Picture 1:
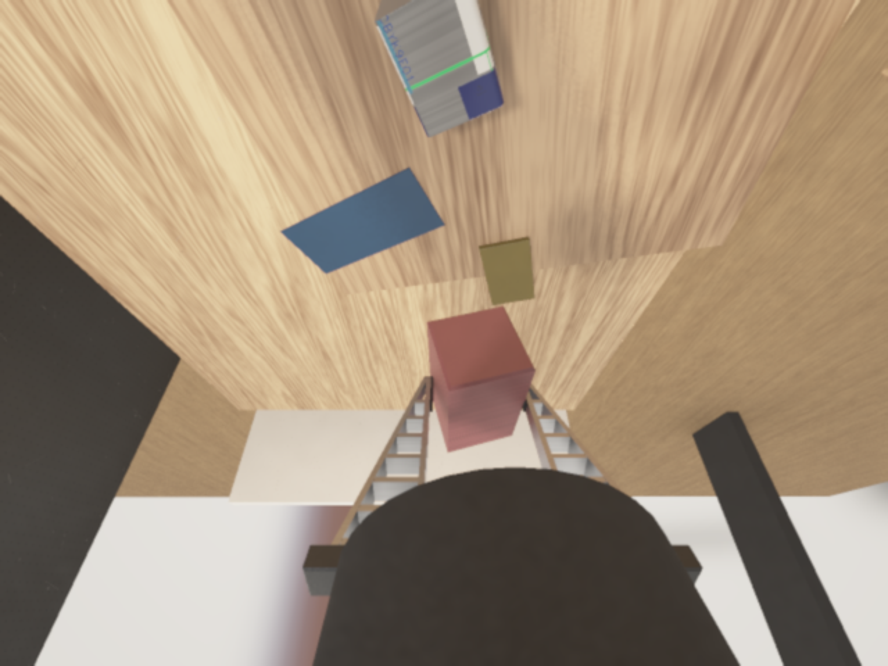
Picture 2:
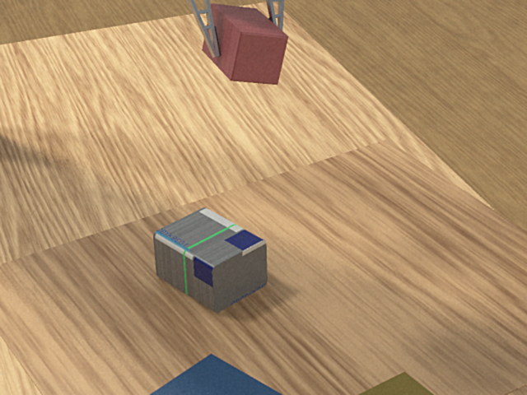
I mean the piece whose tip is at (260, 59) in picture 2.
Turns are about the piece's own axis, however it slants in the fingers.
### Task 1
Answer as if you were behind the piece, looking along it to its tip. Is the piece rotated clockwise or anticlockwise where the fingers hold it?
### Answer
anticlockwise
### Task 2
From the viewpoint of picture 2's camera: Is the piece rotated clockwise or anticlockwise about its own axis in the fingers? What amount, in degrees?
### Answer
15 degrees clockwise
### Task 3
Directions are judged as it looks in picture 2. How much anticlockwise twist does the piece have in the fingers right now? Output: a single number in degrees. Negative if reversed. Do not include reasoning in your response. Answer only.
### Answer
-15
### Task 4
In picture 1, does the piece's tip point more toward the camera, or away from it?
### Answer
away
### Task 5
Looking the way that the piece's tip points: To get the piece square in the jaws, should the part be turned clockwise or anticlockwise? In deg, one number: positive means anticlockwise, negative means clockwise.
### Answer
-15
